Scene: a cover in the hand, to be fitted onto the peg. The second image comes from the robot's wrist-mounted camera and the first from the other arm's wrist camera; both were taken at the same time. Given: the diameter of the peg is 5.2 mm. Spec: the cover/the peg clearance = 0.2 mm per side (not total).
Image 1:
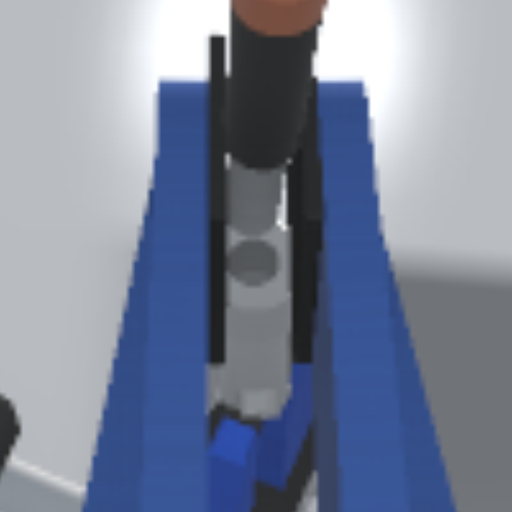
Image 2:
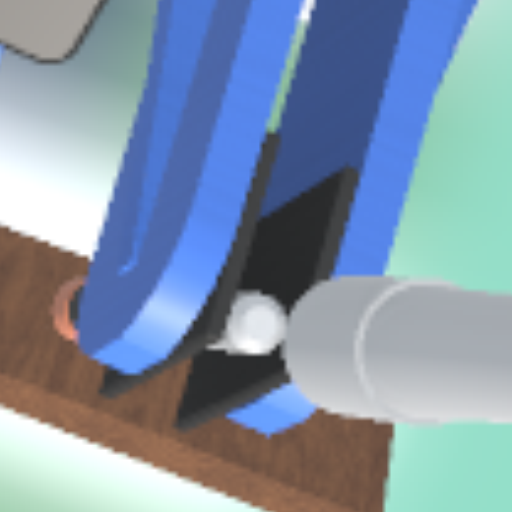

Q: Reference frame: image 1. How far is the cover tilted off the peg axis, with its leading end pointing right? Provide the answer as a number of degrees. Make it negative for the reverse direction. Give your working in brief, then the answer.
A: Leading end at (253, 262)
50 mm back along its center line: (254, 381)
If it were straight, that would be at (237, 374)
The difference has a component of 18.4 px right
At about 7.42 px/mm, that's 18.4 / 7.42 = 2.5 mm
Its tail end leans asin(2.5 / 50) = 3° that way, so its leading end points left
Final answer: -3
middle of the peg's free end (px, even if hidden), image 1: (251, 215)
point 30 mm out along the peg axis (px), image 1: (240, 301)
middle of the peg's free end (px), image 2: (260, 324)
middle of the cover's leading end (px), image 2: (348, 345)
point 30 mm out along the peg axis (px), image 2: (406, 335)
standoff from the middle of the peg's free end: 17.8 mm
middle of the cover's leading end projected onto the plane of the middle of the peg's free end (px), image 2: (267, 337)
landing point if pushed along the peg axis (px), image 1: (261, 206)
